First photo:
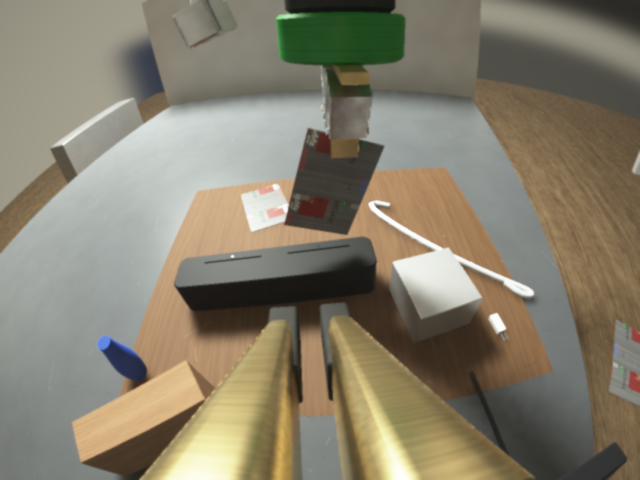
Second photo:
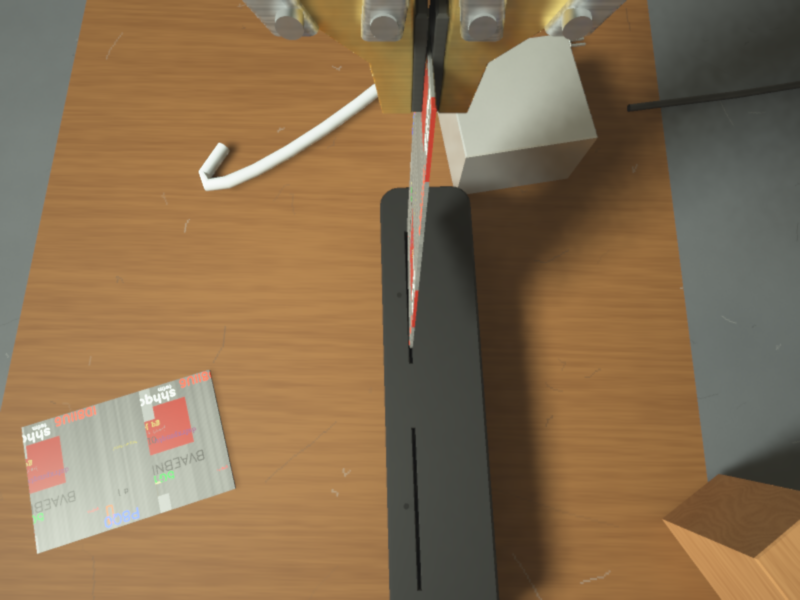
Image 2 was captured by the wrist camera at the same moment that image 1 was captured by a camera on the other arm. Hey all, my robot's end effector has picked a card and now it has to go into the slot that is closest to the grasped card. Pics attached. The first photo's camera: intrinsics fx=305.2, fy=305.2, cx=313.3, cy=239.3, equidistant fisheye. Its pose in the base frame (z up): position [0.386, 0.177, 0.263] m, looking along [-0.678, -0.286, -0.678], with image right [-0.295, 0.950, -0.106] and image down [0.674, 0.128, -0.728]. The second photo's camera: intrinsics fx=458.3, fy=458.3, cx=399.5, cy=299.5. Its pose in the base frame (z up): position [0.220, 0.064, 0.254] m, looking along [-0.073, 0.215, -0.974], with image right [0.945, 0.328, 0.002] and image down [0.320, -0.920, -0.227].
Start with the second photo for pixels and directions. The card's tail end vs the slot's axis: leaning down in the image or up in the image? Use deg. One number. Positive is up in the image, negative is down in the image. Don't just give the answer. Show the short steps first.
Tip at (409, 279)
50 mm back along its center line: (417, 168)
If it were straight, that would be at (414, 224)
The difference has a component of 61.3 px up in the image
At about 3.63 px/mm, that's 61.3 / 3.63 = 16.9 mm
Its tail end leans asin(16.9 / 50) = 20° that way, so its tip points down in the image
Final answer: 20
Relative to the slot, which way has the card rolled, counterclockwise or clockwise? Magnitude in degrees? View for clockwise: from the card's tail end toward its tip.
2° clockwise
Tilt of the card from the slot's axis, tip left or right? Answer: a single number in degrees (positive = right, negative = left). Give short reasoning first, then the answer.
Tip at (409, 279)
50 mm back along its center line: (417, 168)
If it were straight, that would be at (414, 224)
The difference has a component of 4.2 px right
At about 3.94 px/mm, that's 4.2 / 3.94 = 1.1 mm
Its tail end leans asin(1.1 / 50) = 1° that way, so its tip points left
Final answer: -1
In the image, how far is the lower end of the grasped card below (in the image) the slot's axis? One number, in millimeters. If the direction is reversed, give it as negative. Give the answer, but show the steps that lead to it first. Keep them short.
Tip at (409, 279), slot at (408, 294)
Gap along the axis ≈ 22.5 mm
Pushed straight in, it lands at (408, 294)
Its miss has a component of 0.4 px up in the image
Scale that way ≈ 2.42 px/mm
Offset = 0.4 / 2.42 = 0.2 mm
Final answer: -0.2
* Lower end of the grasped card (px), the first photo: (316, 230)
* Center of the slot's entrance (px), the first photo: (318, 249)
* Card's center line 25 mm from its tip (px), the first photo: (324, 206)
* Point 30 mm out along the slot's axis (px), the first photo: (315, 223)
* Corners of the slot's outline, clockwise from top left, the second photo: (404, 233), (407, 233), (412, 360), (409, 360)
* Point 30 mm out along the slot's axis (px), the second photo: (410, 273)
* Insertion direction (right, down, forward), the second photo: [0.00, 0.23, 0.97]
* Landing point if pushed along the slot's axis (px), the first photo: (318, 249)
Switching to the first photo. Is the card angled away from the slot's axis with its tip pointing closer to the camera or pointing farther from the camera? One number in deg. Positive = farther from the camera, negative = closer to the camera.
2
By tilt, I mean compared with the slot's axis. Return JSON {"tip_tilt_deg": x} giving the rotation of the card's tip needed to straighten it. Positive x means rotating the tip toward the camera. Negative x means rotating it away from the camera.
{"tip_tilt_deg": 2}
